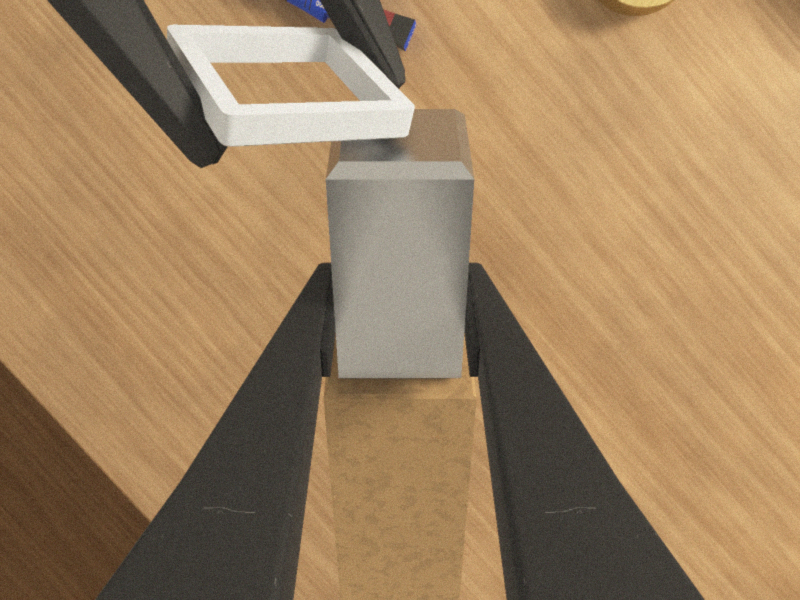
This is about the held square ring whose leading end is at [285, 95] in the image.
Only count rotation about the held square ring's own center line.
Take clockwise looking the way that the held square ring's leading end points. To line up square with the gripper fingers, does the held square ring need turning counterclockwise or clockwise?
counterclockwise
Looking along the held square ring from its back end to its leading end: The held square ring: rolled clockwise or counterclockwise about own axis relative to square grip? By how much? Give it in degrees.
15.9 degrees clockwise
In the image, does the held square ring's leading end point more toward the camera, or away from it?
away
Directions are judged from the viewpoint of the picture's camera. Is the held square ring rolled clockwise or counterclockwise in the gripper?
clockwise
